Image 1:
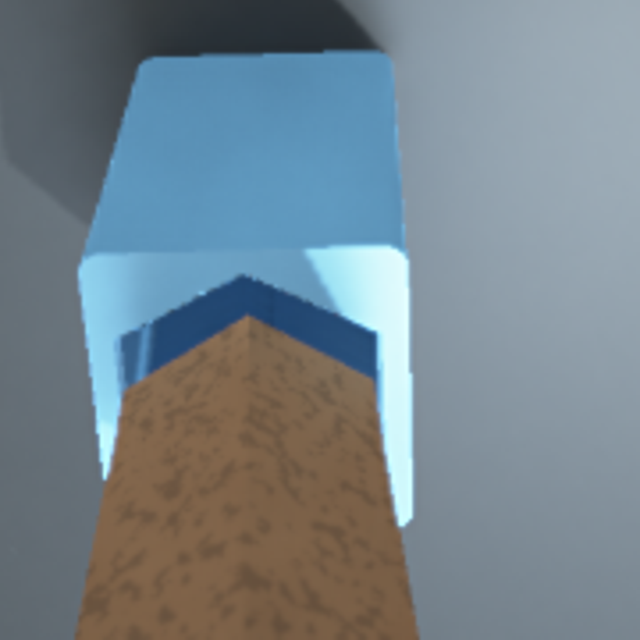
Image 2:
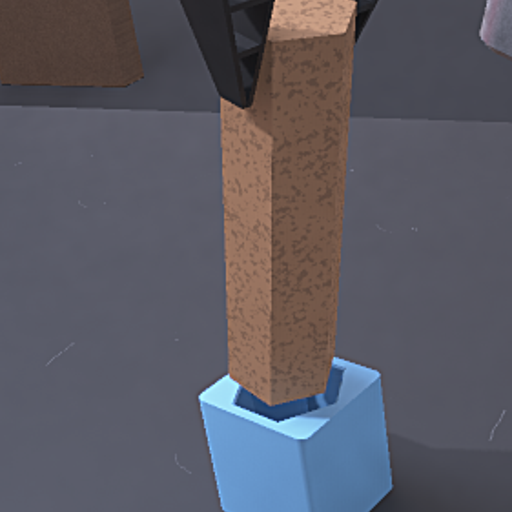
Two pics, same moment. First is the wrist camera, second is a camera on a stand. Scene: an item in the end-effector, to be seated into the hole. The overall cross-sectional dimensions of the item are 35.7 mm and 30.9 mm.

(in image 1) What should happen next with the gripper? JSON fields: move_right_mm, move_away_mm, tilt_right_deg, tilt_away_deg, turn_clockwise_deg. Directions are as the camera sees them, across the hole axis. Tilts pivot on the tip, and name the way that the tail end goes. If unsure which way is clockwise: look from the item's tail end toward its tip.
{"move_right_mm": -0.4, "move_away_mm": -1.3, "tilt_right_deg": -3, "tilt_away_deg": 16, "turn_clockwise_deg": -2}
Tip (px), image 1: (250, 454)
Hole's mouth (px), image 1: (252, 397)
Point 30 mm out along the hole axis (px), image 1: (232, 621)
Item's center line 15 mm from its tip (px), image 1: (249, 535)
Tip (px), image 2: (282, 365)
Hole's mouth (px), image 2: (289, 385)
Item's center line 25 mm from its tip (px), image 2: (283, 308)
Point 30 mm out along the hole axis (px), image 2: (276, 305)
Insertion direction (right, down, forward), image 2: [0.11, 0.90, 0.42]
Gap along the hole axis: 7.6 mm
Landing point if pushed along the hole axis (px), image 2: (286, 384)
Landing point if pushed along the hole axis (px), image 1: (254, 405)
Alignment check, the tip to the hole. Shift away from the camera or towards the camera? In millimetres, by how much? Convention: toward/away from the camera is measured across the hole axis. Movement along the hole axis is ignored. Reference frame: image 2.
Towards, 0.8 mm
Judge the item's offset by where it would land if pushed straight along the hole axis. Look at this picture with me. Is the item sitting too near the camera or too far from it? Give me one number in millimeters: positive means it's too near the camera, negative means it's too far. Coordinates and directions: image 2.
-0.8 mm
